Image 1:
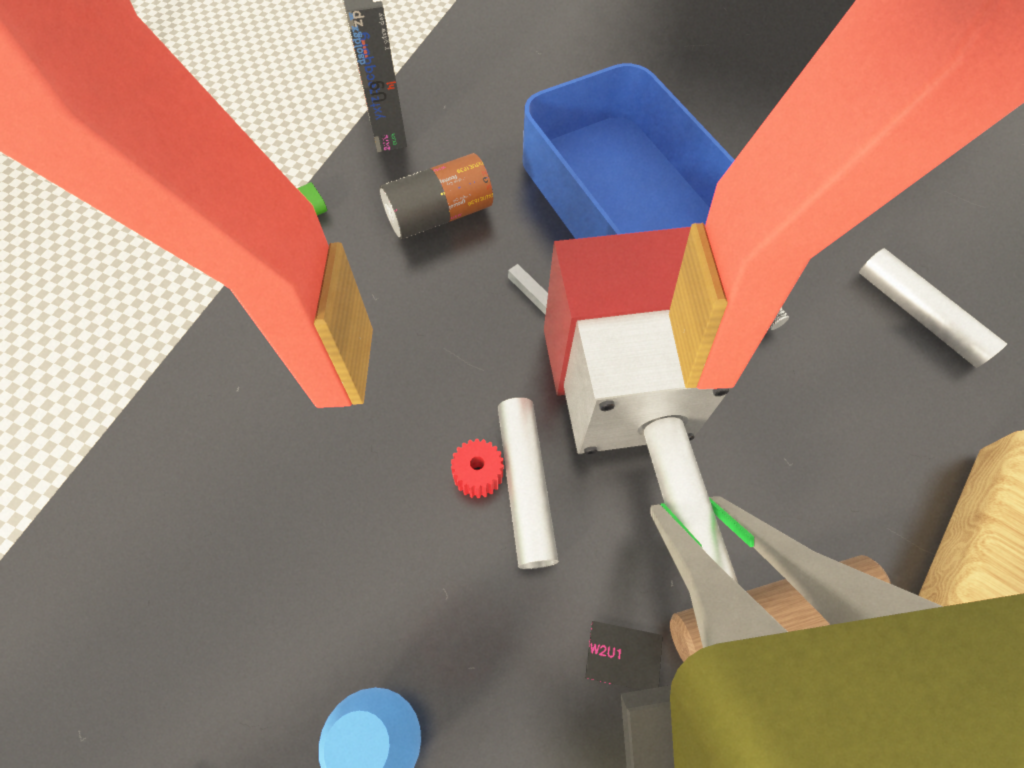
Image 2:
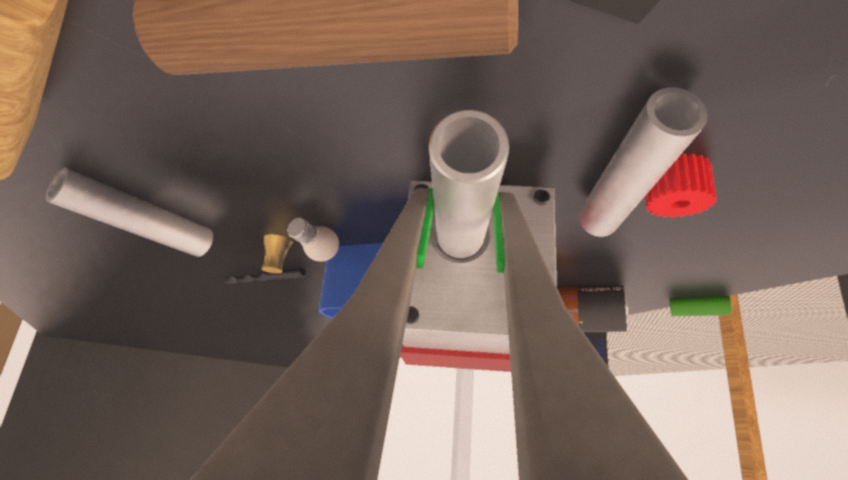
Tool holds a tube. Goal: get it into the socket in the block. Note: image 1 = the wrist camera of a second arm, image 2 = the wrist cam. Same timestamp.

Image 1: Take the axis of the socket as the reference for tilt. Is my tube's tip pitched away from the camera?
Yes.
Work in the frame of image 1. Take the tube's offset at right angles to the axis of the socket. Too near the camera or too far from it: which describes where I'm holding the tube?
Too near the camera.
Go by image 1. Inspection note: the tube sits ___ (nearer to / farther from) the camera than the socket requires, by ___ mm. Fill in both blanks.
Nearer to, 0.7 mm
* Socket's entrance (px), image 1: (662,425)
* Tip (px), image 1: (663,428)
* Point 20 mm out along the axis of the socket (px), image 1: (674,465)
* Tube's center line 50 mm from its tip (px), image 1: (695,529)
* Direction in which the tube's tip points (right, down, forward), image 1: [-0.14, -0.82, 0.56]
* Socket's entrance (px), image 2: (460,234)
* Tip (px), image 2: (460,235)
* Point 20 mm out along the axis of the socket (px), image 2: (461,213)
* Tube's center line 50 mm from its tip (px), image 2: (464,191)
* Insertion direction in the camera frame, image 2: [0.04, 0.37, 0.93]
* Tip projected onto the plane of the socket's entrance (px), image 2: (460,236)
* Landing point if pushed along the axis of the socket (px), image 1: (662,425)
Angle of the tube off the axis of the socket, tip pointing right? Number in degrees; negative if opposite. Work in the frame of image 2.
-1
